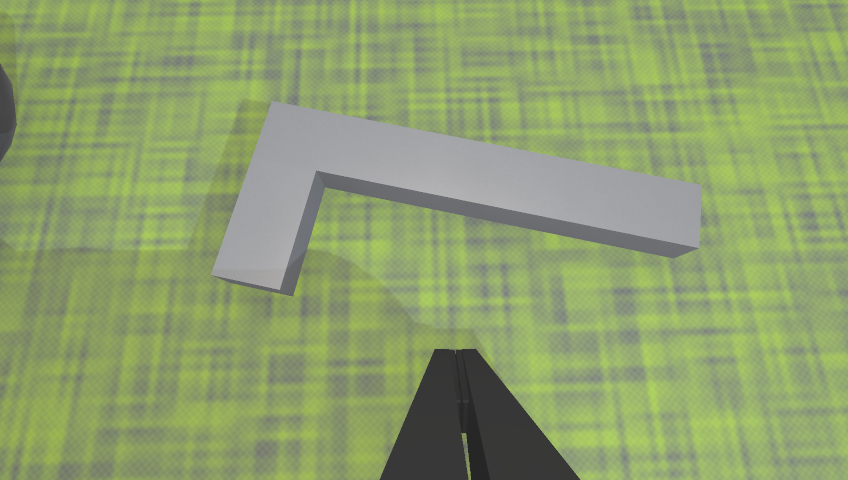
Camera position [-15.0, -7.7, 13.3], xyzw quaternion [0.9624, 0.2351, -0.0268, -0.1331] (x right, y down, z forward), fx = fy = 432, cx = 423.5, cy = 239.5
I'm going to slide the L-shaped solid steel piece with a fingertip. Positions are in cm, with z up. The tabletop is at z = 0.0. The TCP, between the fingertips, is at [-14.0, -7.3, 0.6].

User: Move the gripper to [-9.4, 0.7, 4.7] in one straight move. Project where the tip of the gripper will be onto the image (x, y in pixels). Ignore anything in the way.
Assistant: [811, 136]

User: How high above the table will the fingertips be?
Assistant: 4.7 cm

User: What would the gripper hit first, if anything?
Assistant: Nothing

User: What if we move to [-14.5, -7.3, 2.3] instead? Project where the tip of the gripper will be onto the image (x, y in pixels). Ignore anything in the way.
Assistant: [442, 355]

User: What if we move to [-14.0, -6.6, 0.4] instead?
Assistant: [464, 342]

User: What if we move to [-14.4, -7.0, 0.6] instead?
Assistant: [447, 349]
